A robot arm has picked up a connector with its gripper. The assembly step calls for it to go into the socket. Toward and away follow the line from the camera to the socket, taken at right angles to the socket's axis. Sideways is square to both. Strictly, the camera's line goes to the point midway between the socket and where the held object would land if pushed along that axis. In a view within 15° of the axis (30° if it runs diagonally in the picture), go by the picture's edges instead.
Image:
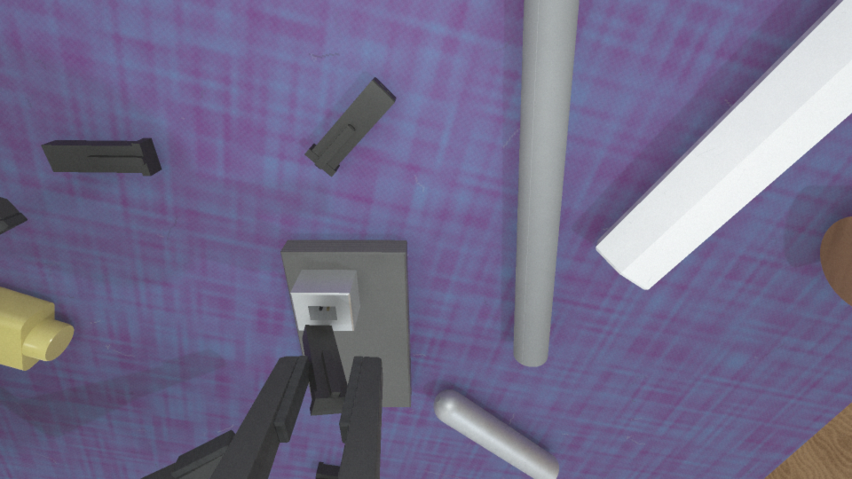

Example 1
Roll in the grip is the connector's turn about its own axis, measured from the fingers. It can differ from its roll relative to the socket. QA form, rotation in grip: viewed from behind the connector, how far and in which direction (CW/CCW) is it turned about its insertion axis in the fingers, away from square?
19° CW
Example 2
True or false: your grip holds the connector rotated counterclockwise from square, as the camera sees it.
False
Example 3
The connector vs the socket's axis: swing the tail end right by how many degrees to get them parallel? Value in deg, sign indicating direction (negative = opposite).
-20
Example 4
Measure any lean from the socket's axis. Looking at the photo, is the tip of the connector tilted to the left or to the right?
To the left.
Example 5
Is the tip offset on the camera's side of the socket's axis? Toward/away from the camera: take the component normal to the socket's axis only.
no
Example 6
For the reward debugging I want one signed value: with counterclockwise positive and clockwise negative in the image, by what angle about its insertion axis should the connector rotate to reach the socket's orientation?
19°
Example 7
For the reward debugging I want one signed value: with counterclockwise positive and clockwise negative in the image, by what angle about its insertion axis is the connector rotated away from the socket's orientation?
-19°
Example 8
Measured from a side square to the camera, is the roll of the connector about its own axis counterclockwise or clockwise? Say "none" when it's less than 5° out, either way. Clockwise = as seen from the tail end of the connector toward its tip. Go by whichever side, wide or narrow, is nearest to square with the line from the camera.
clockwise
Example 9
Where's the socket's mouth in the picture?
[322, 313]
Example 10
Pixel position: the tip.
[316, 331]
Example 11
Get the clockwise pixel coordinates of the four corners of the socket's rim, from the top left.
[307, 306], [335, 306], [337, 320], [310, 320]
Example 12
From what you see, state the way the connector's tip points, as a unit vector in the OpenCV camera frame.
[-0.36, -0.47, 0.81]
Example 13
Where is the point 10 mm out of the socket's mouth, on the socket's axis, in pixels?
[313, 339]
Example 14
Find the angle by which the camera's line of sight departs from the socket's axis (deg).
42°
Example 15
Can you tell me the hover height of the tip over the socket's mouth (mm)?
1.9 mm
